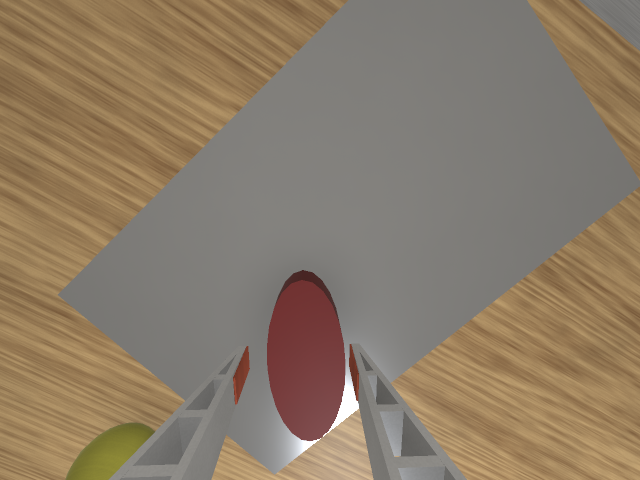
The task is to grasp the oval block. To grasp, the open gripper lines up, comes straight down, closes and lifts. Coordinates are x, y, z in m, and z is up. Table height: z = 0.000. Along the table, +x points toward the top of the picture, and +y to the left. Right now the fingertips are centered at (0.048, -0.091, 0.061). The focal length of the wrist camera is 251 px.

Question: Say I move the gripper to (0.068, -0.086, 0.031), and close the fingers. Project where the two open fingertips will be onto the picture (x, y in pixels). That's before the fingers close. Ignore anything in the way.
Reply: (252, 305) and (337, 303)

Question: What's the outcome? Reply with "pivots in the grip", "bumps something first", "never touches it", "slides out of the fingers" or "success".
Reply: never touches it

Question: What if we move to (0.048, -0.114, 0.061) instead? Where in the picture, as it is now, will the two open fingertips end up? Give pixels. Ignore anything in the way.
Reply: (287, 356) and (386, 354)

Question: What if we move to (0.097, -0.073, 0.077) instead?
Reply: (202, 290) and (322, 288)
